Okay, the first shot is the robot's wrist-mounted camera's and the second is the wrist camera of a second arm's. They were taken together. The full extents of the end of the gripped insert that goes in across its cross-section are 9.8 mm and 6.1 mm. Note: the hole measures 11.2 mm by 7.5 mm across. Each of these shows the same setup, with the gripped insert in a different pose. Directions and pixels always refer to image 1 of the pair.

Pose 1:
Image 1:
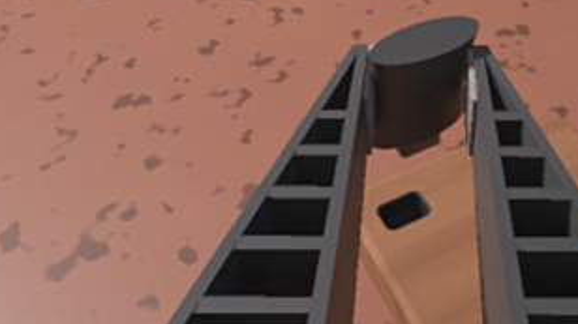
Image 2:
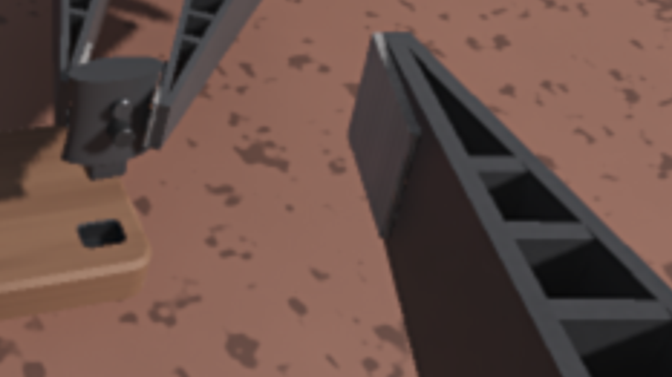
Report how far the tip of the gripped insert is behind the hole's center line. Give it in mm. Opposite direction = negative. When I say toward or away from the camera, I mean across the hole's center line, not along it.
0.5

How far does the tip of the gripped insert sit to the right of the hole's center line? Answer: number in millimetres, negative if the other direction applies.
2.6

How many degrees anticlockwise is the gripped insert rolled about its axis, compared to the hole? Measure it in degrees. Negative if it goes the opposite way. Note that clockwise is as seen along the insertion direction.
2

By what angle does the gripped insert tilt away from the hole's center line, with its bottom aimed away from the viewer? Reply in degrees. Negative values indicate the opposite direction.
6

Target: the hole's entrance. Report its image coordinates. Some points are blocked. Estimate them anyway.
(403,210)

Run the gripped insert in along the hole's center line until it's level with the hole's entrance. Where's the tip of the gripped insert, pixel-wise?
(414,208)

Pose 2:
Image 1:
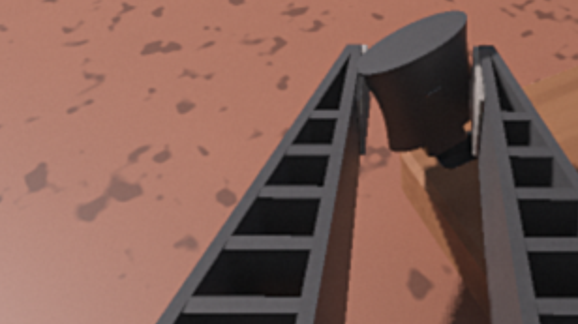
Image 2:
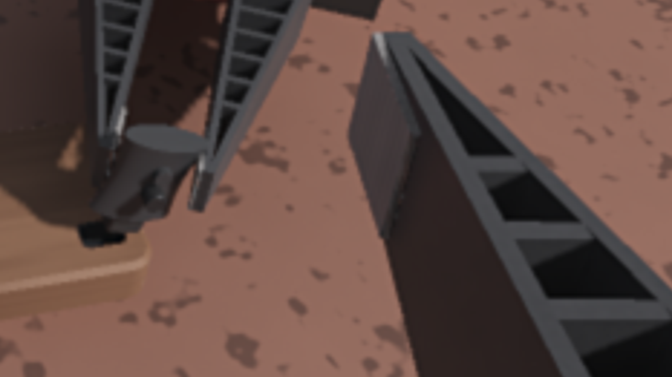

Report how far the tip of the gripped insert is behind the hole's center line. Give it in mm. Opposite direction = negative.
-1.4

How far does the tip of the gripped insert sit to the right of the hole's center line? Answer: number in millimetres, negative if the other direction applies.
-3.9

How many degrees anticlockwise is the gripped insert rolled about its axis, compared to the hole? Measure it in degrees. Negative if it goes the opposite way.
-2

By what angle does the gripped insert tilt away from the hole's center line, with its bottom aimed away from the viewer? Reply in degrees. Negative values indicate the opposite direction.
8

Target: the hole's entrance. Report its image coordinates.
(460,149)

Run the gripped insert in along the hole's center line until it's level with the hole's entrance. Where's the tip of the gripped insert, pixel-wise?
(441,152)

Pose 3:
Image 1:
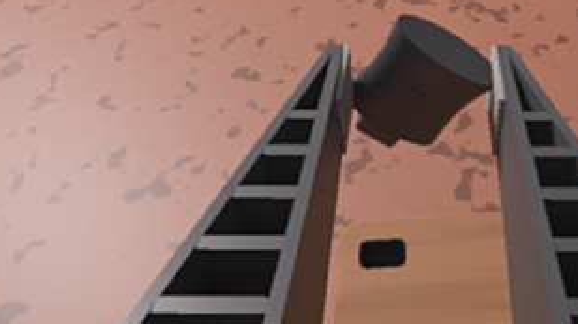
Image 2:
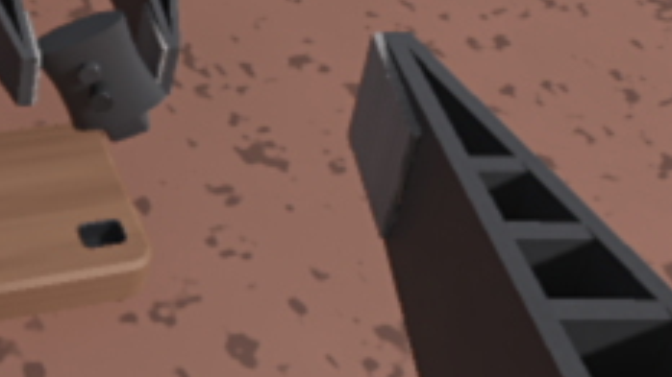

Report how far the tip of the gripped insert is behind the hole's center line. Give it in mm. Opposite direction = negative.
3.7

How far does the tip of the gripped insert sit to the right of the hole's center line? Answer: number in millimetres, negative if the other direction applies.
0.7

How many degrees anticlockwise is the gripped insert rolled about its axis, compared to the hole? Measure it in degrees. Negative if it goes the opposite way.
-16

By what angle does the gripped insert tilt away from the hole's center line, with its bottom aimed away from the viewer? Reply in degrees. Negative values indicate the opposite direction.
15

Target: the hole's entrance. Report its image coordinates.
(383,253)

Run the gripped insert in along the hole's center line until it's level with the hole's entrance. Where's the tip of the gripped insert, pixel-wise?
(384,240)

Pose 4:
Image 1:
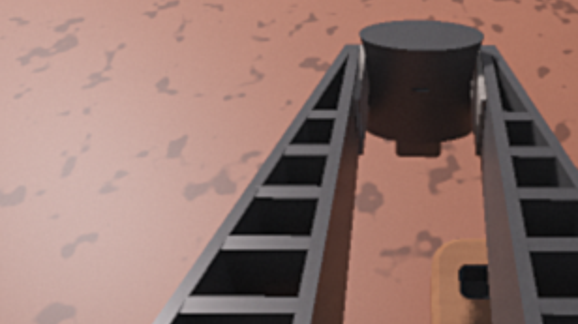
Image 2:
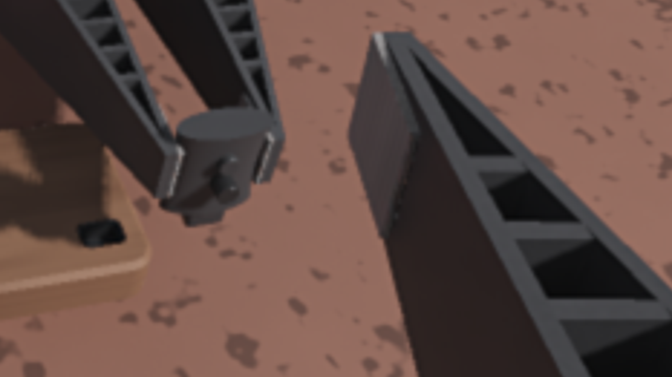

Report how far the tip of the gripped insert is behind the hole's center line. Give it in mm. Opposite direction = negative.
15.8

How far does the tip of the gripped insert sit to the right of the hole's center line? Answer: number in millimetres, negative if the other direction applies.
-16.7

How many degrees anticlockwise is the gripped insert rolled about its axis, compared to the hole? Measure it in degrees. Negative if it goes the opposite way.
0

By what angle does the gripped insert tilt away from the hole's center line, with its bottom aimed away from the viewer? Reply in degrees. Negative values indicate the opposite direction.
0

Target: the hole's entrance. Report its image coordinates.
(486,281)

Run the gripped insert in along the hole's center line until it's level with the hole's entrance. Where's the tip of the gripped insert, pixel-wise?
(417,214)

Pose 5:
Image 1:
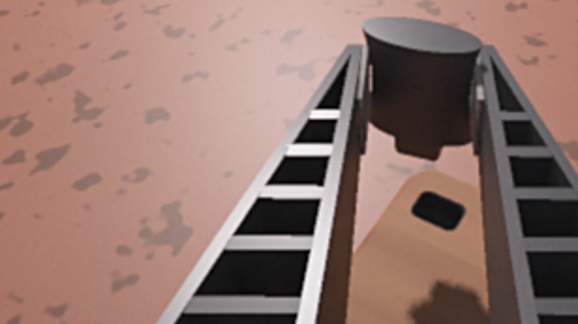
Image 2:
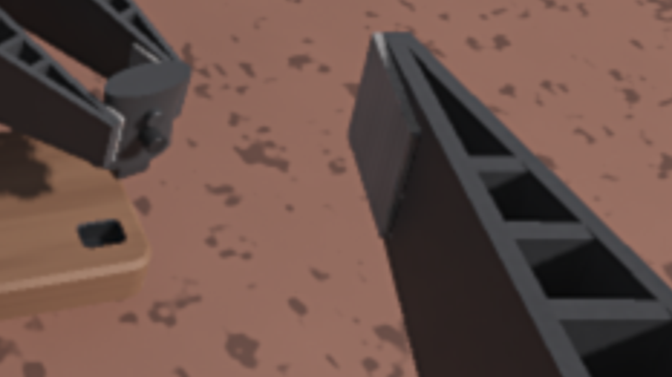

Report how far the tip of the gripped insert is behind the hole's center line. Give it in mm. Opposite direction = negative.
0.2

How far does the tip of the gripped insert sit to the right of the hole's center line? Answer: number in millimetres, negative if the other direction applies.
-4.2

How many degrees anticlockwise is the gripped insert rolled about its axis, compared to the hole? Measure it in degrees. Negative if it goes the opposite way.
12

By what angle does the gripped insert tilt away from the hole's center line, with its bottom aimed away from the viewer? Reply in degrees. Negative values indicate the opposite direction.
-1

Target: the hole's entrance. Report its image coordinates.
(438,210)

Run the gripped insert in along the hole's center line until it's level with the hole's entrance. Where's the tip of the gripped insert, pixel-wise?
(420,209)

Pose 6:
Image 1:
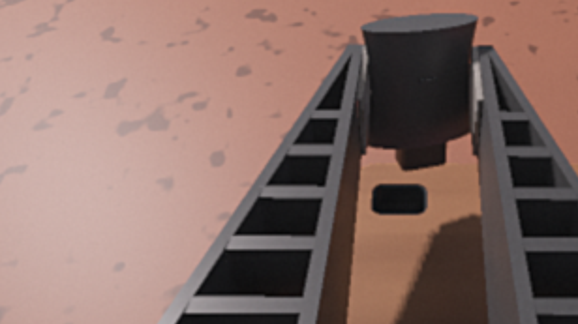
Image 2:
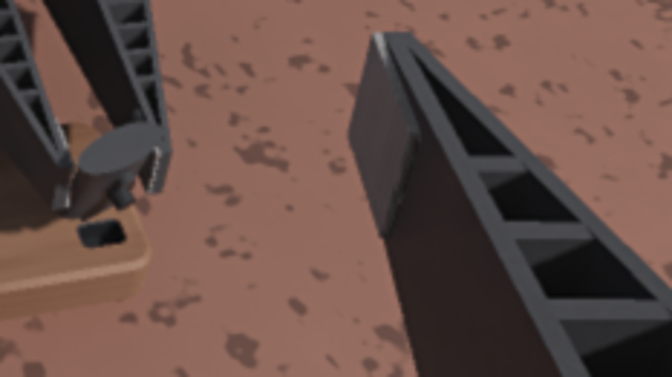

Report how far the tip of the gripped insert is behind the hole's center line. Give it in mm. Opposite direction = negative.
0.1

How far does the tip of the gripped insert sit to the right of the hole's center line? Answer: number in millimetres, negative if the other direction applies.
4.6

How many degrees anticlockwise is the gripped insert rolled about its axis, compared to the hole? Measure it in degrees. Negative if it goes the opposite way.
18

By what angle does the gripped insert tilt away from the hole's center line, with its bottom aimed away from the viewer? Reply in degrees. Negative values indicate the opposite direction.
-16

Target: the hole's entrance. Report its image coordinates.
(399,198)

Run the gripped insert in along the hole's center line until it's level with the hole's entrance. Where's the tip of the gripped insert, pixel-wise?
(420,198)
